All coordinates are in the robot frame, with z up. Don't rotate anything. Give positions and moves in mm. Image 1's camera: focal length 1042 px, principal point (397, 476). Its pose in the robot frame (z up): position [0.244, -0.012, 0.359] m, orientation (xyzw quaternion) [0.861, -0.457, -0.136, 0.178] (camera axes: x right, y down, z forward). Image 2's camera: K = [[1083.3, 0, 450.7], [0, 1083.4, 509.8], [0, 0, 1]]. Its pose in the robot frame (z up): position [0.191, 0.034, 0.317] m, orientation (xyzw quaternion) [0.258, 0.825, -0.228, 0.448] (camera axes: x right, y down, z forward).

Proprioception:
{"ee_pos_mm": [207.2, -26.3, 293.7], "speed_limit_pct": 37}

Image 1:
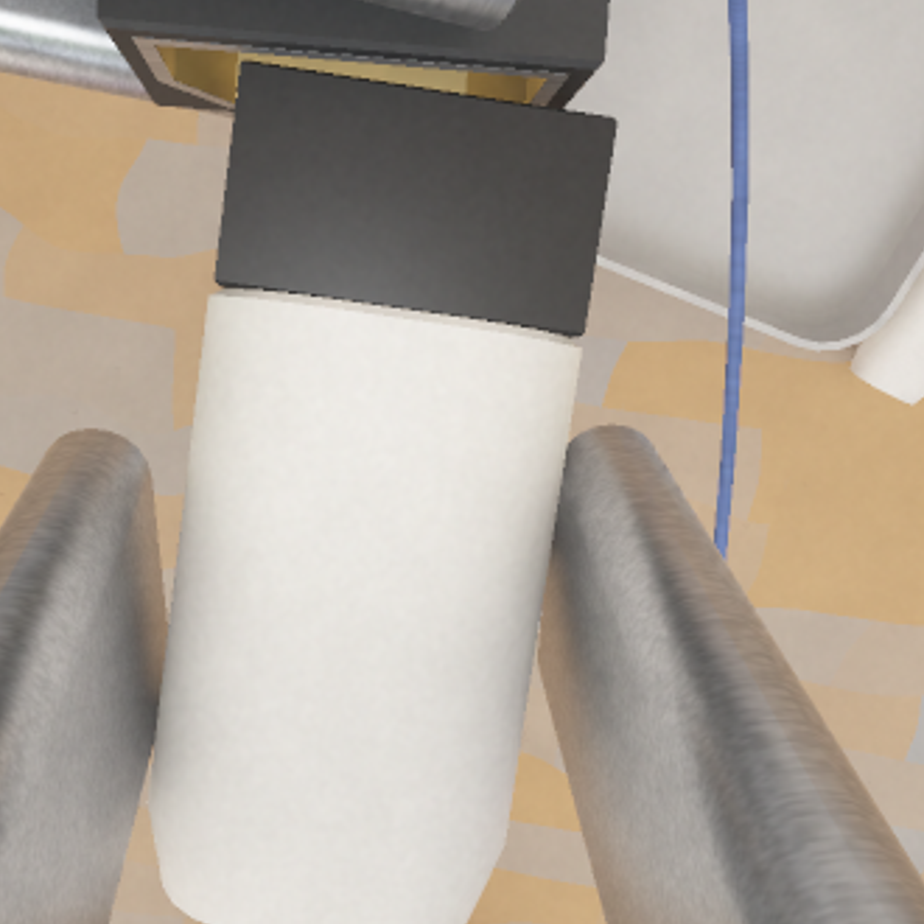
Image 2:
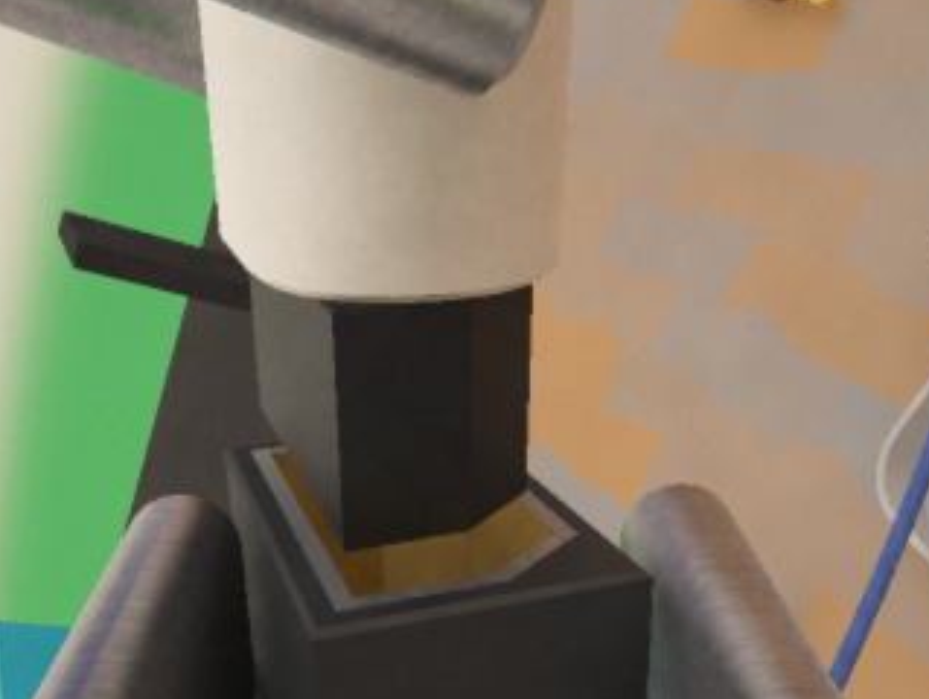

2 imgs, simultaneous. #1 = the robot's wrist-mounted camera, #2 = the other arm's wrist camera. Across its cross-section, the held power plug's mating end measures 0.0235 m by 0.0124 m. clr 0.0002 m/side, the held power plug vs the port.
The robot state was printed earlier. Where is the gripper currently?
[207.2, -26.3, 293.7]
